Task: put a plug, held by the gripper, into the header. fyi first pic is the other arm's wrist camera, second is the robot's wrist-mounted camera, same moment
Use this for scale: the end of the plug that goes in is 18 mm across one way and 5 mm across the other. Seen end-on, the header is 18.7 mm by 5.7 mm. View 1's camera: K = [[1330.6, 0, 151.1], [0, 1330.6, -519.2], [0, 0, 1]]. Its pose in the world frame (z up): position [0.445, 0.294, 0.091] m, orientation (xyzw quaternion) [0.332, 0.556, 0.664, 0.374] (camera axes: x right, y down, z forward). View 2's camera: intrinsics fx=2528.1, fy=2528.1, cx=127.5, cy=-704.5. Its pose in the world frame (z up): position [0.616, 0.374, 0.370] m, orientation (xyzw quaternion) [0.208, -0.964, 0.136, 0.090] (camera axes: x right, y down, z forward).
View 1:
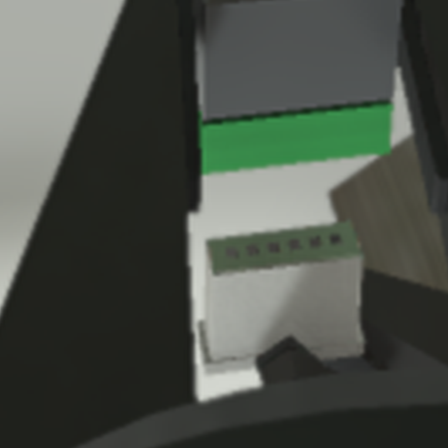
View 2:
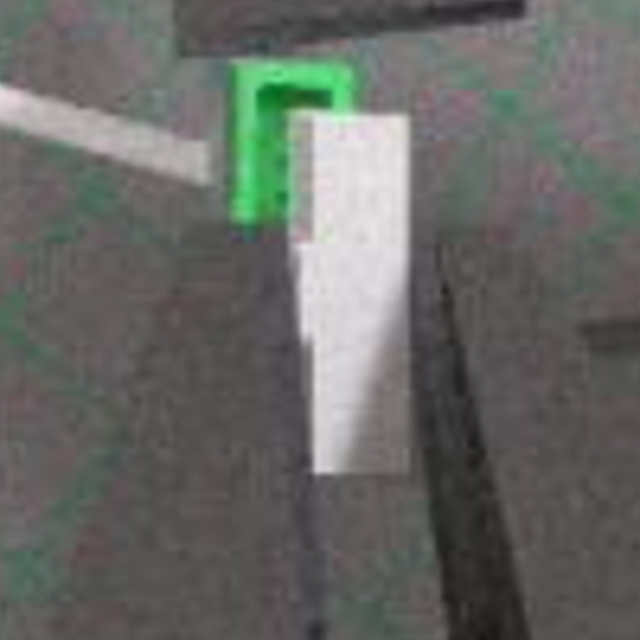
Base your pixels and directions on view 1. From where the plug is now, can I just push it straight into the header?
Yes. It's lined up and straight, so guide it straight in.
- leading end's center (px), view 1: (284, 245)
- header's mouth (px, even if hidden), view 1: (287, 137)
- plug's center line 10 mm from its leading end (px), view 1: (281, 308)
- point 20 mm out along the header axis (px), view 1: (281, 269)
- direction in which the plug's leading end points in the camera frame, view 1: [0.00, -0.94, -0.33]
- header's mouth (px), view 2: (294, 223)
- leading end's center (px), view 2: (325, 257)
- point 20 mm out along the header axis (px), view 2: (333, 261)
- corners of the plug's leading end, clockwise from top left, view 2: (286, 109), (363, 110), (365, 408), (286, 408)
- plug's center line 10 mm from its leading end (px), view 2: (347, 279)
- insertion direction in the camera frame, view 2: [-0.06, 0.24, 0.97]
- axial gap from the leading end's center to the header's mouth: 16.3 mm
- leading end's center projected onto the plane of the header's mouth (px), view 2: (294, 226)
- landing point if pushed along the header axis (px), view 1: (289, 137)
